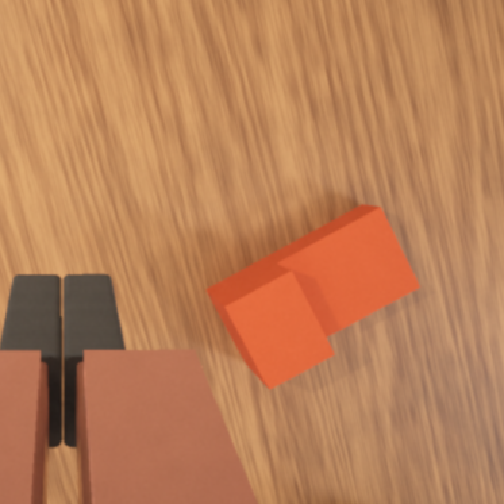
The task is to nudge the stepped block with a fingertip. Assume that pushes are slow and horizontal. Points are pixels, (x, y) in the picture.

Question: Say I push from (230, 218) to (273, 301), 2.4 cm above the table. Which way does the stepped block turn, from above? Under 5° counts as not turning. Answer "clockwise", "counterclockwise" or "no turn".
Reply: counterclockwise
